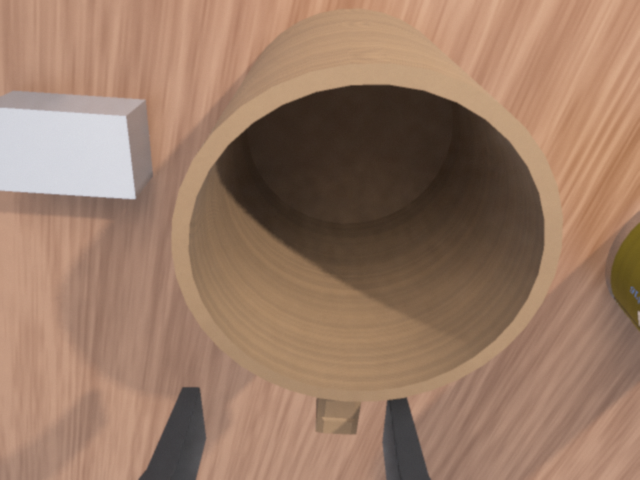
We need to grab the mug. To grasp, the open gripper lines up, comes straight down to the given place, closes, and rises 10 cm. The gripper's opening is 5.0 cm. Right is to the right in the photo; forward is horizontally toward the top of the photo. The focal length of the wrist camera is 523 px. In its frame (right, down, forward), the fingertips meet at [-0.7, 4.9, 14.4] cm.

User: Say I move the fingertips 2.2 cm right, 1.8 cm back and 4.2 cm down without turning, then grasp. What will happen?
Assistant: It's held firmly, and lifts cleanly.

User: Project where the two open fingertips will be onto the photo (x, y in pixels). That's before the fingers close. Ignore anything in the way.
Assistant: [294, 358] and [432, 362]

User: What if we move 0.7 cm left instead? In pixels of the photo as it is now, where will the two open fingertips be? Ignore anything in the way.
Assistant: [177, 415] and [359, 419]

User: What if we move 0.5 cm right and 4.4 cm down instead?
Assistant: [243, 316] and [386, 320]

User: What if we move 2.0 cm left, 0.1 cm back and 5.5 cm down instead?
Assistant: [180, 298] and [316, 301]
